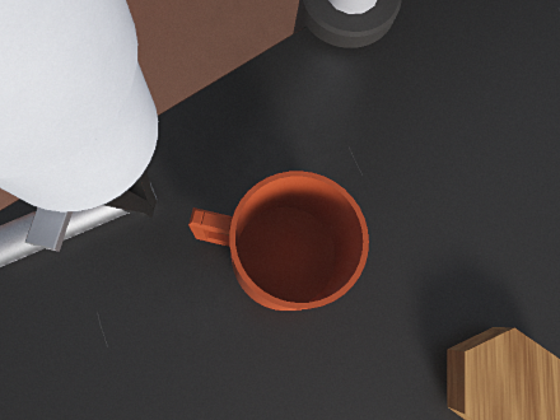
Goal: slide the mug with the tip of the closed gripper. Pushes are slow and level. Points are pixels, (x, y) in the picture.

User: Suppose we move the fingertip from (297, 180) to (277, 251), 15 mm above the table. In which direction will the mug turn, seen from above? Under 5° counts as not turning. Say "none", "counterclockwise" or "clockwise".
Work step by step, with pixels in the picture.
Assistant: In the picture, it goes mostly down.
The center of mass is at (282, 247). Projected to the push's height, it's at (279, 251).
The push's line passes through the center of mass.
Pushing down, through the center of mass, slides it with almost no turn.
Answer: none
